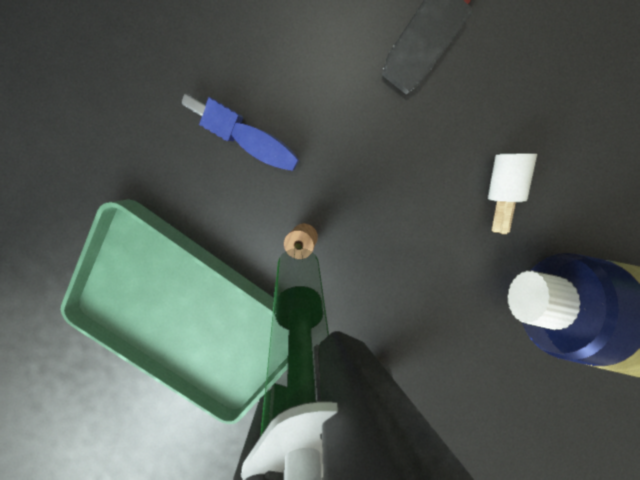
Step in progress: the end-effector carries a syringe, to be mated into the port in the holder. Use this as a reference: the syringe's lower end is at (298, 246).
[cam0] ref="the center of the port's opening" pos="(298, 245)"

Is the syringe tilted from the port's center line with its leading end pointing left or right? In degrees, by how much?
13 degrees left

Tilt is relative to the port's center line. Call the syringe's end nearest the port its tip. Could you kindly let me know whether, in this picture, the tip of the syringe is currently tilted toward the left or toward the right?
The tip is tilted toward the left.

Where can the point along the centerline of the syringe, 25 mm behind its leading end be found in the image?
(298, 277)

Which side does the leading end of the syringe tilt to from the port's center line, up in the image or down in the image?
Up

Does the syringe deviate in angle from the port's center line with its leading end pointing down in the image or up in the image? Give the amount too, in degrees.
13 degrees up

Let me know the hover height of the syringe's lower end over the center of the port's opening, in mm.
0.7

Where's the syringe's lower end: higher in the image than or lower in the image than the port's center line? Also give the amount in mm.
0.3 mm lower

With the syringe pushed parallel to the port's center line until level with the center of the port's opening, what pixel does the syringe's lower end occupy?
(298, 245)

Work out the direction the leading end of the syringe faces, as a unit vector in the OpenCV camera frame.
[-0.10, -0.50, 0.86]

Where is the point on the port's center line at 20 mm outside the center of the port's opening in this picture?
(288, 260)

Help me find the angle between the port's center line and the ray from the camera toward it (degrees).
23
